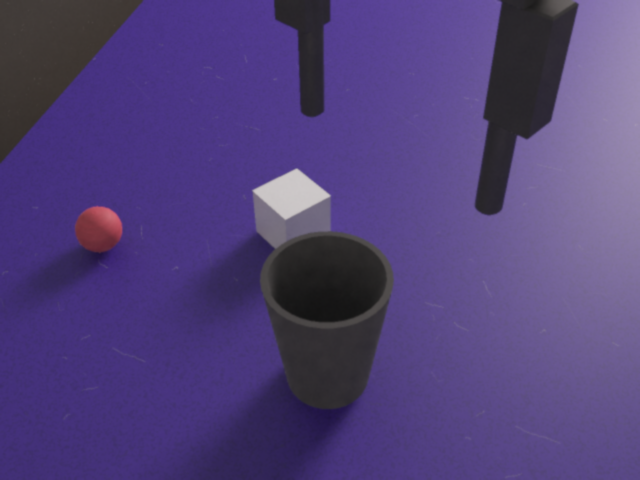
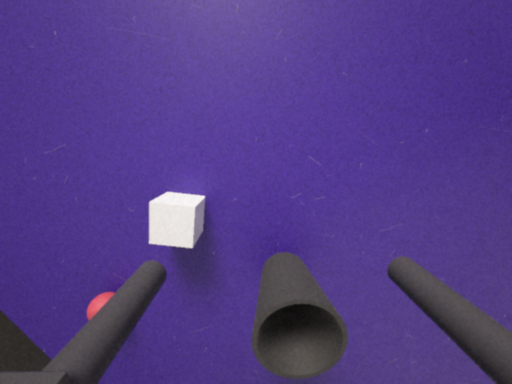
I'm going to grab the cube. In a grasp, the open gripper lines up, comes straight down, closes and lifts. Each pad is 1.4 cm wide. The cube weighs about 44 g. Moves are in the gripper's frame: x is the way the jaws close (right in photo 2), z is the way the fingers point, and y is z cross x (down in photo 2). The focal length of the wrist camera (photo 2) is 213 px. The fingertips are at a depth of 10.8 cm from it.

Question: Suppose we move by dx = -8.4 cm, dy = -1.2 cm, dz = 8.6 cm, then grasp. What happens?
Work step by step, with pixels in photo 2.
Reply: Open fingertips: (110, 204) and (235, 202)
Their height above the table: 2.2 cm
Way in: clear.
The fingers overlap it by 1.5 cm from their tips.
Width at the pads: 3.6 cm
Once gripped, the pads press on it head-on.
Weight: about 44 g
Center of mass: (179, 218), 1.5 cm horizontally from the middle of where it's gripped
The pads can hold that.
Answer: It's held firmly, and lifts cleanly.
